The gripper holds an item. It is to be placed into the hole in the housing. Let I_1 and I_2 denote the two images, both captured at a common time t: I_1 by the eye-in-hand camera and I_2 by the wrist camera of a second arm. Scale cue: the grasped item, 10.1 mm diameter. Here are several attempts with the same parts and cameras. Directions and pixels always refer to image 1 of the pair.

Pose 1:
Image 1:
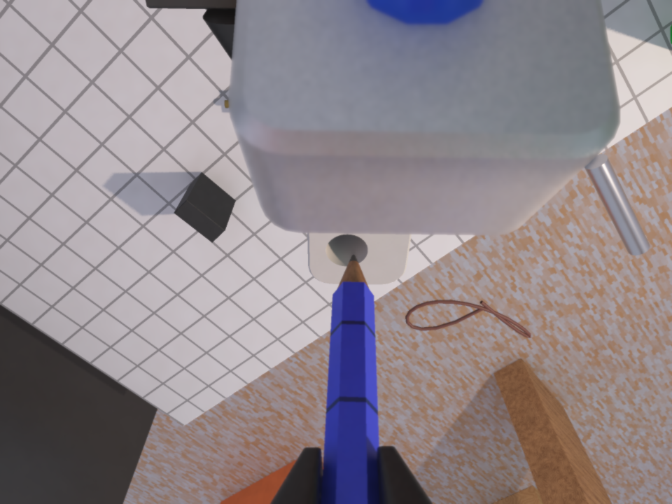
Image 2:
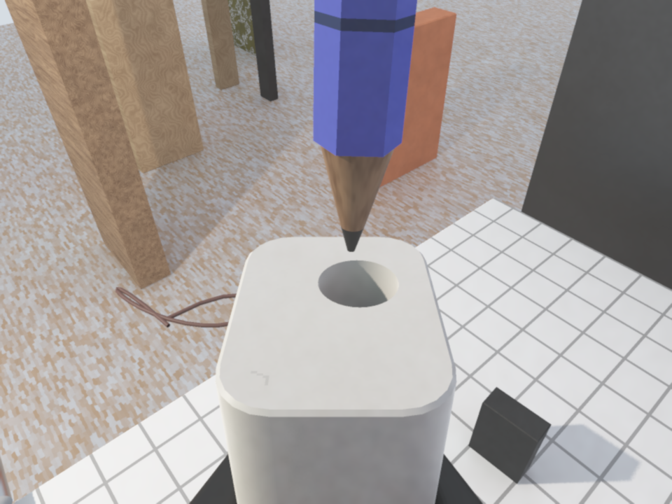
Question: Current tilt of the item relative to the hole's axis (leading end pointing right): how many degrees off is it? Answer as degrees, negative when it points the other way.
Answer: 2
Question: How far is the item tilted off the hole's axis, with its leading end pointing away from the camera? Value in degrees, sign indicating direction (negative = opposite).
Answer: 1
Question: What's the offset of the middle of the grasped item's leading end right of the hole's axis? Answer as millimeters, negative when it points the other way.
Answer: 1.8

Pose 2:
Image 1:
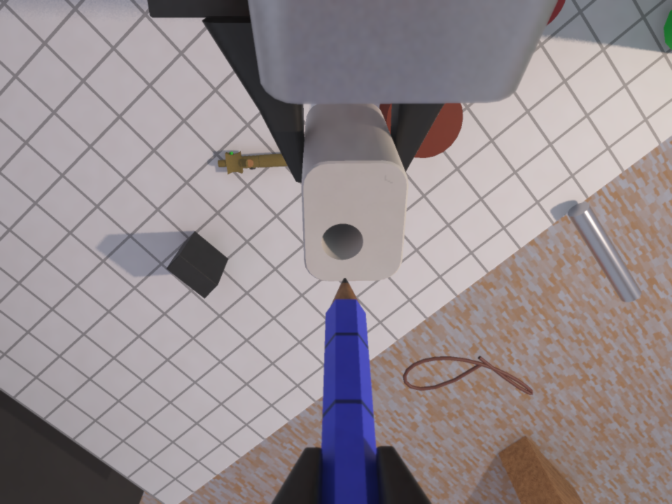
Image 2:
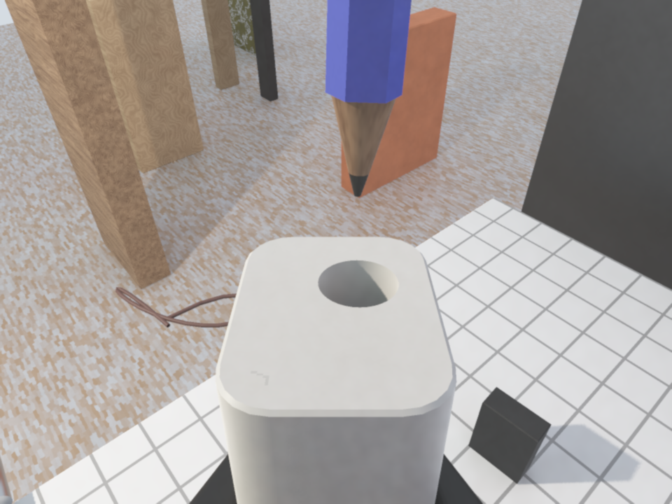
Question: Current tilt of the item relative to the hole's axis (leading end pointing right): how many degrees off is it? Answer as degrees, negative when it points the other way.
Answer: 2
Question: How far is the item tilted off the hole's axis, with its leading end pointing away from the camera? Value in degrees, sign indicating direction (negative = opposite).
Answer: -1
